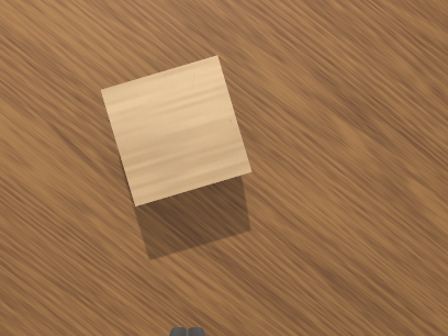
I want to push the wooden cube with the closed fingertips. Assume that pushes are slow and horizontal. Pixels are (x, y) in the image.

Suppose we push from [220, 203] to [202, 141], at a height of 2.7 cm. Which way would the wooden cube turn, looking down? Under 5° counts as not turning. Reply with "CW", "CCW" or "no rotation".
CCW
